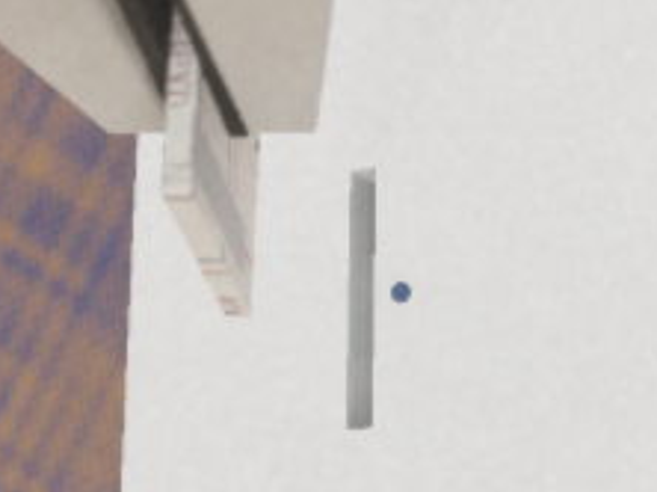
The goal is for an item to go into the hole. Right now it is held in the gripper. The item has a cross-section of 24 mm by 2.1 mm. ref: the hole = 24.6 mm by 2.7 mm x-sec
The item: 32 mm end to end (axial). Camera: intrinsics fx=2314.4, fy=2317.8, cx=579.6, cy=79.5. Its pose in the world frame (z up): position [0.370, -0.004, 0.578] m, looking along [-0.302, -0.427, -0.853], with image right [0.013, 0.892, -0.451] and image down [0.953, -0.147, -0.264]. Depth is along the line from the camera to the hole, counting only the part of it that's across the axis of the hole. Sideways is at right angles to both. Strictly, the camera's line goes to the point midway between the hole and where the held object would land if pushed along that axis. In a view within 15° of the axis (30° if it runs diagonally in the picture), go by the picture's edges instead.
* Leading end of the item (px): [246, 178]
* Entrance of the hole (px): [361, 296]
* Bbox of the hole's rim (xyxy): [345, 167, 376, 430]
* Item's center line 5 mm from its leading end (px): [237, 158]
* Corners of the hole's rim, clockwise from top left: [350, 170], [376, 167], [372, 428], [345, 430]
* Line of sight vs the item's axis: 21°
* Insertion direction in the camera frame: [0.36, 0.28, 0.89]
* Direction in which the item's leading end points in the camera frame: [0.00, 0.37, 0.93]
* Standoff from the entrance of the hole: 24.7 mm
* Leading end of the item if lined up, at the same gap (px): [229, 239]
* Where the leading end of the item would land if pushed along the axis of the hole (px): [375, 241]
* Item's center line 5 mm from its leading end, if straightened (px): [216, 164]
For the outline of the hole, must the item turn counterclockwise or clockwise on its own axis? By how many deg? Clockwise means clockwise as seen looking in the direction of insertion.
0°
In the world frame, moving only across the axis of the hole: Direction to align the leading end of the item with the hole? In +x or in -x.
+x
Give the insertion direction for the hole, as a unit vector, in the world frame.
[0.00, -0.10, -1.00]
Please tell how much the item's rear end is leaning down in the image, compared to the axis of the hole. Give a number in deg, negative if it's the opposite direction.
-13
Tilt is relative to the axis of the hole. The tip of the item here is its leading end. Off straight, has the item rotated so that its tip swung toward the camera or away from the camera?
Away from the camera
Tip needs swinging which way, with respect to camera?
Toward the camera.
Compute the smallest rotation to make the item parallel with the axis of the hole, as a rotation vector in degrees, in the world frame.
[21, 4, 0]
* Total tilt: 22°
